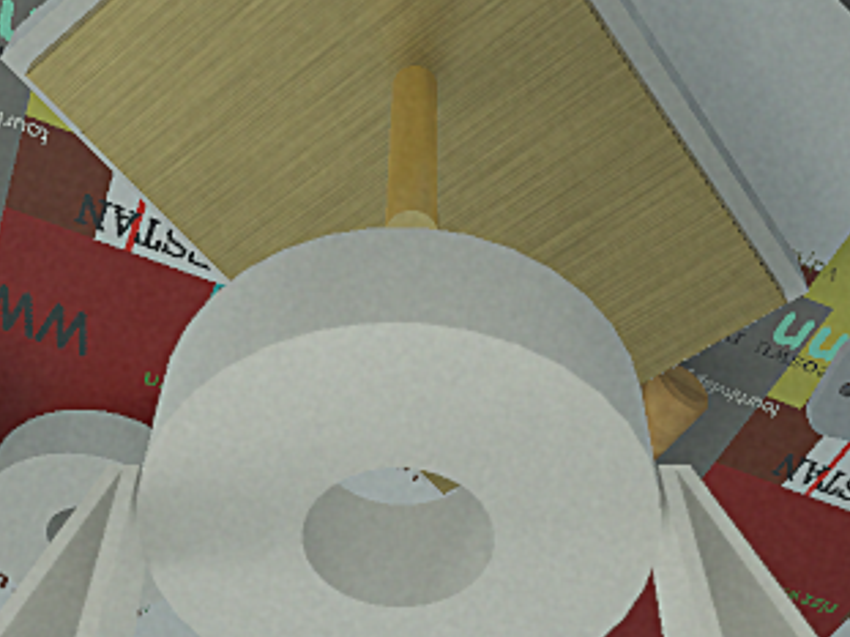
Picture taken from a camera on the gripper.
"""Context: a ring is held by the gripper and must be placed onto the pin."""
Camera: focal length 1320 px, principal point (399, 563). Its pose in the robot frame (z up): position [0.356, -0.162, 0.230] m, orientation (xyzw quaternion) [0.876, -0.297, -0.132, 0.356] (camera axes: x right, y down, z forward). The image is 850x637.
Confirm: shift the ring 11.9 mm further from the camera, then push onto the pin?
Yes. It's already straight, so go ahead.
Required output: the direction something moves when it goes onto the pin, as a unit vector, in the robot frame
[0.00, 0.00, -1.00]
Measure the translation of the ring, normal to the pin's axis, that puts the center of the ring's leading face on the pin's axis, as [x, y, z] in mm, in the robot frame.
[-7.0, -9.6, 0.0]
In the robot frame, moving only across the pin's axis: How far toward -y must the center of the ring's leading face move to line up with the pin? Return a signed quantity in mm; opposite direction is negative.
9.6
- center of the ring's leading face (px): (401, 438)
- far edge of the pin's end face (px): (410, 257)
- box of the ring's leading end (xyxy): [162, 225, 641, 603]
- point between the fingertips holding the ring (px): (399, 497)
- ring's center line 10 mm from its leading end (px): (399, 503)
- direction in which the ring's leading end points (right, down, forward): [0.02, -0.70, 0.71]
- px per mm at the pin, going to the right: 7.1
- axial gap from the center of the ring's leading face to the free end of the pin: 60.1 mm
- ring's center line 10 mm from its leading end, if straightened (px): (399, 503)
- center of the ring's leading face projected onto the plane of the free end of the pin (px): (409, 156)
